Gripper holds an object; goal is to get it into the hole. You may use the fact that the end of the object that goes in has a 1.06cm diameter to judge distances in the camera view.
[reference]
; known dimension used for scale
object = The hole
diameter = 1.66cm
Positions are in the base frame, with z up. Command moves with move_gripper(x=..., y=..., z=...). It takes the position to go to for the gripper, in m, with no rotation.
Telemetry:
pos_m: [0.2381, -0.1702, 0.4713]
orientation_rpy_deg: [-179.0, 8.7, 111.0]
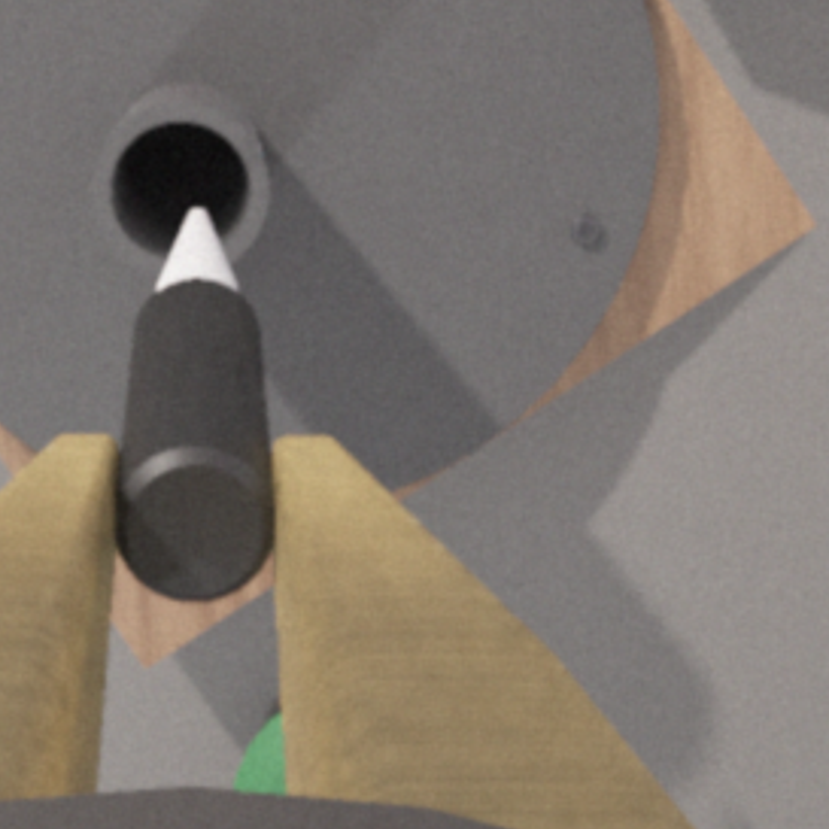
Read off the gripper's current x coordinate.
0.2381 m
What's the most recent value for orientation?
[-179.0, 8.7, 111.0]
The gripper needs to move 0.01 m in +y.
move_gripper(x=0.2381, y=-0.1602, z=0.4713)
